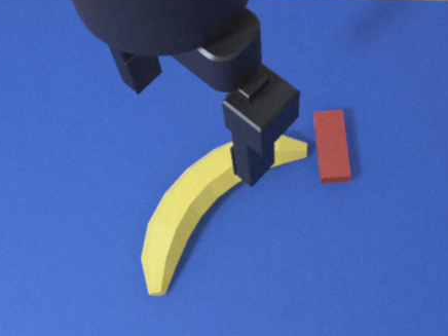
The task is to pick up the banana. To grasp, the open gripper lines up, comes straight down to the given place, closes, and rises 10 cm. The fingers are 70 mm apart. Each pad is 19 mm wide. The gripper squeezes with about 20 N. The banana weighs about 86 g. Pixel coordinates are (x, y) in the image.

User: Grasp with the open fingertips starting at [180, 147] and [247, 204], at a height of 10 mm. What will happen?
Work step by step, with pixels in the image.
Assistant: Way in: clear.
The fingers overlap it by 19 mm from their tips.
Width at the pads: 36 mm
Once gripped, the pads press on it head-on.
Weight: about 86 g
Center of mass: [209, 190], 14 mm horizontally from the middle of where it's gripped
The pads can hold that.
Answer: It's held firmly, and lifts cleanly.
